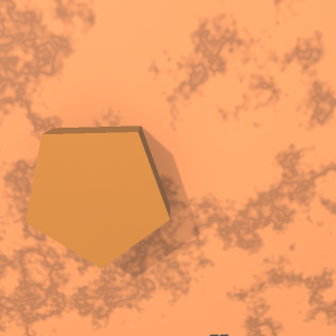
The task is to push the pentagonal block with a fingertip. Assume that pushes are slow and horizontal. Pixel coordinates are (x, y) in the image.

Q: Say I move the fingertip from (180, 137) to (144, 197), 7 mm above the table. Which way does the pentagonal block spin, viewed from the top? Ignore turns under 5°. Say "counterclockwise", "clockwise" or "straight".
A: clockwise
